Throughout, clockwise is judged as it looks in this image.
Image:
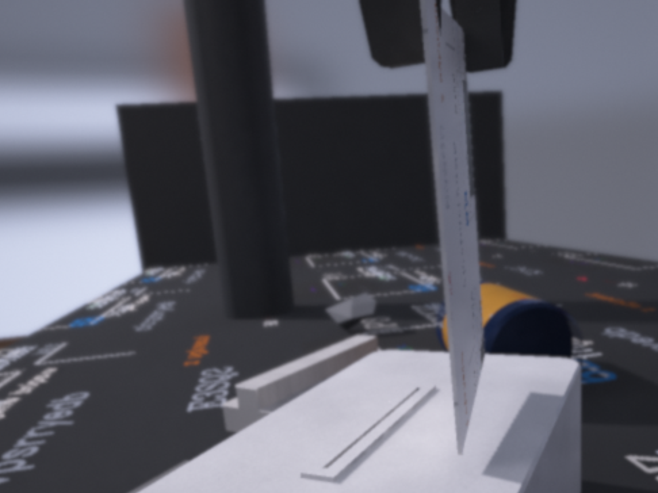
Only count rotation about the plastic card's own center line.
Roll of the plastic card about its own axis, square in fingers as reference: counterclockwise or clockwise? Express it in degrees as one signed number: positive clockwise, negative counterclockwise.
-15
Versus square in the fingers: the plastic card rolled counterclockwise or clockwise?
Counterclockwise
